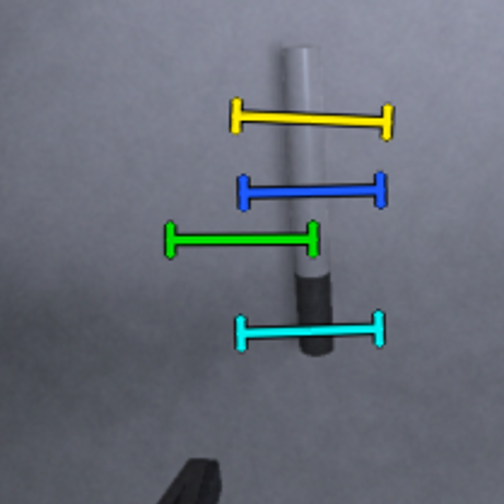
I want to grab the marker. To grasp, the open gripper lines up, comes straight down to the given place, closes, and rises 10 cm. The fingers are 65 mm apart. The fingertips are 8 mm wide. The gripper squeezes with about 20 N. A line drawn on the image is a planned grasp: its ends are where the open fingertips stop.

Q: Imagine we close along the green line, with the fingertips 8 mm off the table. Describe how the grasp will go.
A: A finger hits the marker on the way in.
